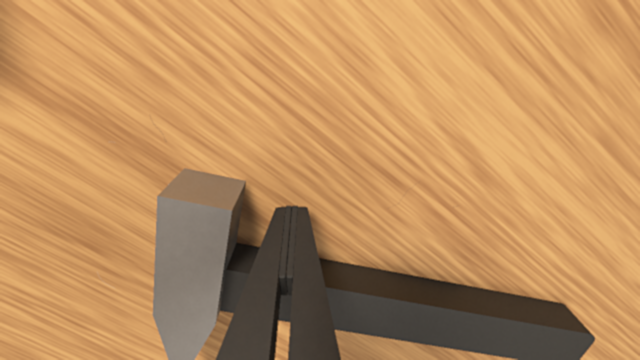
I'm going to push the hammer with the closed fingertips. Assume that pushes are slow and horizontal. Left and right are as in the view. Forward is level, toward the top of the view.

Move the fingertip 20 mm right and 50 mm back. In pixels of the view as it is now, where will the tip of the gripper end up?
[335, 301]

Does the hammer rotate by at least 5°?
Yes.

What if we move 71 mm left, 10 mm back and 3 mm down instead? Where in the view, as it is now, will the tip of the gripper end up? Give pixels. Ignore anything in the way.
[137, 231]

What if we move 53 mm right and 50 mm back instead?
[401, 300]
